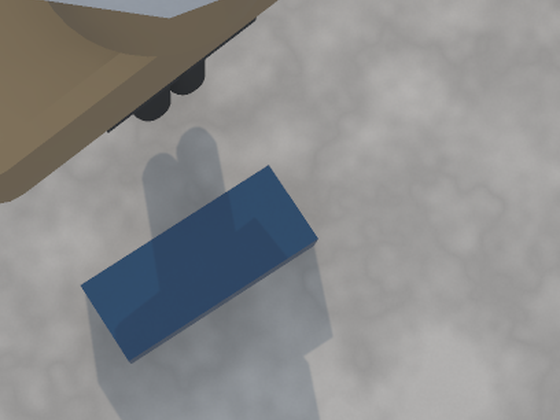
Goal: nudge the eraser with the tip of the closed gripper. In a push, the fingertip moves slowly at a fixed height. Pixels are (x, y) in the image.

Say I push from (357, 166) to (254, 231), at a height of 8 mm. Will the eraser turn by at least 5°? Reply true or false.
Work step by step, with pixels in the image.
In the image, it goes mostly left.
The center of mass is at (199, 265).
The push's line passes through the center of mass.
Pushing left, through the center of mass, slides it with almost no turn.
Answer: false
